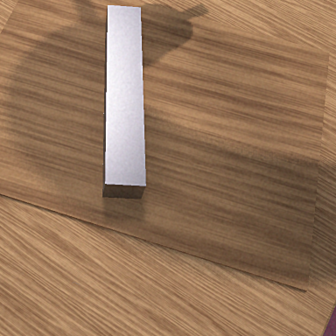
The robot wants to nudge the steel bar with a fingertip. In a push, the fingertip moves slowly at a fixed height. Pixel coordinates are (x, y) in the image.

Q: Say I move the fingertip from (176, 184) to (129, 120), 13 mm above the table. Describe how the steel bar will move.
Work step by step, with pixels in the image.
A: In the image, it goes mostly up.
The center of mass is at (123, 94).
The push's line passes left of the center of mass.
Pushing up, left of the center of mass, turns it clockwise.
Answer: It slides, and turns clockwise by about 15° (seen from above).
